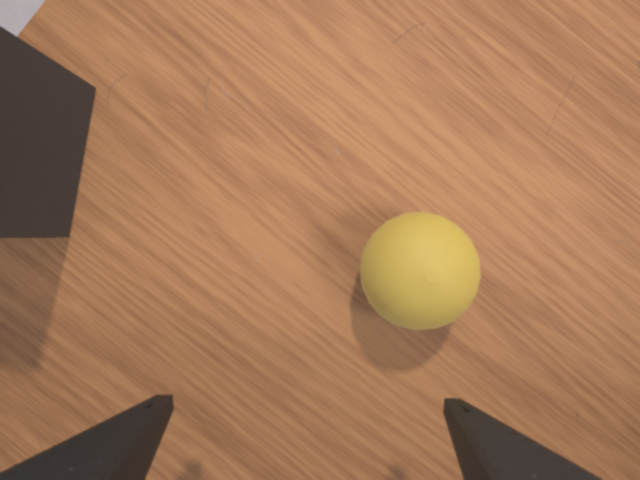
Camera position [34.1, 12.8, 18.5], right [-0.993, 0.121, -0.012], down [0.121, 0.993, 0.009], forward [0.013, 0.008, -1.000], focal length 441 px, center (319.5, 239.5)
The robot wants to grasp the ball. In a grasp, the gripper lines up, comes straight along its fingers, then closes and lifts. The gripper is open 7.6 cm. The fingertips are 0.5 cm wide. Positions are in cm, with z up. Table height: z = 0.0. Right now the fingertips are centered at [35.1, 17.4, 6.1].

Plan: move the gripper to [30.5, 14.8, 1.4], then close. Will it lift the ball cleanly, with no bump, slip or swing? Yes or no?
Yes

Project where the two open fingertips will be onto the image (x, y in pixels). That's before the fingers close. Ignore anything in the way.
[324, 274] and [521, 275]

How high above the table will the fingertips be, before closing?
1.4 cm

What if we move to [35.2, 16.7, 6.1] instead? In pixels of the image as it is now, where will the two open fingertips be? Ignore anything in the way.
[166, 377] and [437, 381]

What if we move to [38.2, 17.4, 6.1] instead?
[65, 414] and [333, 418]

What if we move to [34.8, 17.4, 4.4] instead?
[200, 380] and [438, 383]

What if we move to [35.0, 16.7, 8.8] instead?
[133, 411] and [476, 416]

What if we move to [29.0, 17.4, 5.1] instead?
[385, 365] and [637, 368]
